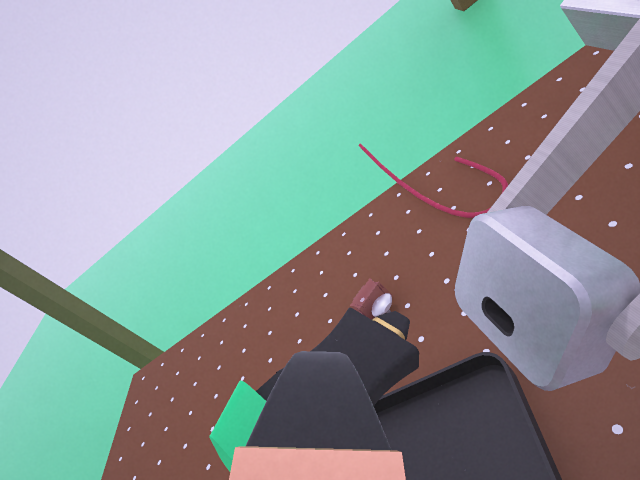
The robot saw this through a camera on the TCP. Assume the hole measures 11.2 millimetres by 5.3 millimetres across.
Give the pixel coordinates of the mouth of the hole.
(497, 316)

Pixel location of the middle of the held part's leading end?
(401, 317)

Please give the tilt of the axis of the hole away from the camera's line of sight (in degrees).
53.4°

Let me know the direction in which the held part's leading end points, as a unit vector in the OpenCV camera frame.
[0.69, -0.50, 0.52]

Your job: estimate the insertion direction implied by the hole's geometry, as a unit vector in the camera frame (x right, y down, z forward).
[0.94, -0.18, 0.31]

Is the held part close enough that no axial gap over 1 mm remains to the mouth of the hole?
no

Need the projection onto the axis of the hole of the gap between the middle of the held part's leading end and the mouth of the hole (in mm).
18.1 mm

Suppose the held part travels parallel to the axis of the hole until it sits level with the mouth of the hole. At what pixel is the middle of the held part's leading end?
(453, 303)

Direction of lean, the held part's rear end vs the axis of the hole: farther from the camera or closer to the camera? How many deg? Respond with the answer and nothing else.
closer, 10.1°

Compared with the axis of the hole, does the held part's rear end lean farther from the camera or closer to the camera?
closer

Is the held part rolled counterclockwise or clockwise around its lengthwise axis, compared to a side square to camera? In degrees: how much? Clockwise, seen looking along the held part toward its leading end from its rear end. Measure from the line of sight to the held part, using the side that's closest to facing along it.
counterclockwise, 28.0°

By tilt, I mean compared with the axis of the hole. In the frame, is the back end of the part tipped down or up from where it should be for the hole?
down

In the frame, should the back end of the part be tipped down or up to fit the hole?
up

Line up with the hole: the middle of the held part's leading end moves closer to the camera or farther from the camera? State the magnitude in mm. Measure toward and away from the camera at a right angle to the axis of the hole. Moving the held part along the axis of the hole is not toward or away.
closer, 17.8 mm

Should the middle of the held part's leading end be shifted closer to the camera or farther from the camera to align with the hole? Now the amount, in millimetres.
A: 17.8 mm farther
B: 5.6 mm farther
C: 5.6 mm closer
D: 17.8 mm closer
D

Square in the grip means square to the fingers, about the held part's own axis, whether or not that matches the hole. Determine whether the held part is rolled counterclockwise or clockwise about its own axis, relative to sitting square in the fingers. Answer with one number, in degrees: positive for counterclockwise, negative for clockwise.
1.9

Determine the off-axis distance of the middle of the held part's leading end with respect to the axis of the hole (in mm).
18.9 mm
